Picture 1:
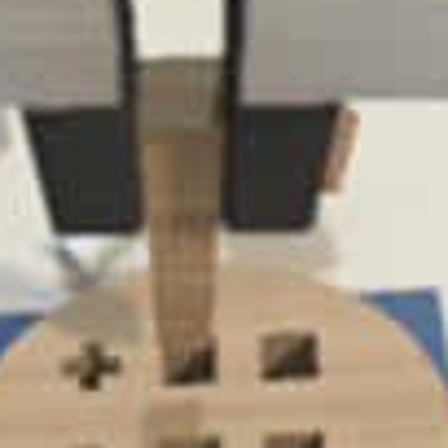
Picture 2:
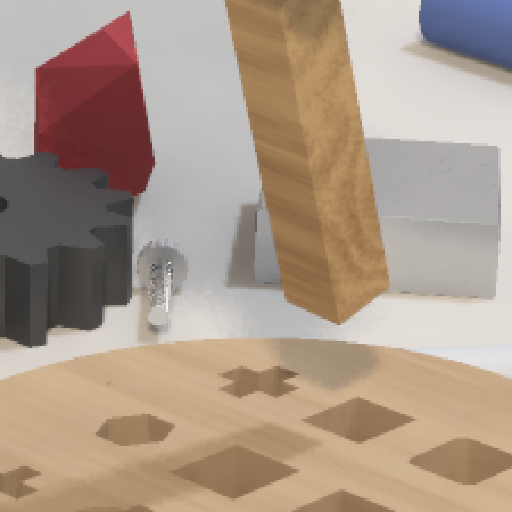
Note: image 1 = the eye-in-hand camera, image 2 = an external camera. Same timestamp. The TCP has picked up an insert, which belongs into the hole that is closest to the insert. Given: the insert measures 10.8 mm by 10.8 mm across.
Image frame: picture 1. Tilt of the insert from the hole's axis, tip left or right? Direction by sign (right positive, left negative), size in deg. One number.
-3
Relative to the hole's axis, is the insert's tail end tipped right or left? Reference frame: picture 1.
right
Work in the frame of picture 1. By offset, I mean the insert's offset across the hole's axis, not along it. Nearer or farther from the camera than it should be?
nearer
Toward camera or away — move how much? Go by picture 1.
5 mm away from the camera.
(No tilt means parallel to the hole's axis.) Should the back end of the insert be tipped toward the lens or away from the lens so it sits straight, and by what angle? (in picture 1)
Away from the lens, 18°
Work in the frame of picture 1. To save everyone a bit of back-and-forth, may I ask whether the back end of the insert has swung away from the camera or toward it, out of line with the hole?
Toward
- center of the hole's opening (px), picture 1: [189, 361]
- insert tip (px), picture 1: [184, 321]
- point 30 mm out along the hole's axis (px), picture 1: [174, 275]
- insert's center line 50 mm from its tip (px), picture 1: [182, 218]
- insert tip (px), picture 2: [338, 293]
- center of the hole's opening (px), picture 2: [358, 419]
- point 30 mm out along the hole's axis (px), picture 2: [357, 229]
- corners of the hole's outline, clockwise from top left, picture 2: [300, 420], [357, 396], [417, 419], [359, 443]
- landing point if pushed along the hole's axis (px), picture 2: [339, 432]
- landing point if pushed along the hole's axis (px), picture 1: [194, 381]
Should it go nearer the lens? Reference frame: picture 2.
No
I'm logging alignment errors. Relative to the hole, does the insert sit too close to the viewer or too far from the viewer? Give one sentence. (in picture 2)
It sits too close to the viewer.
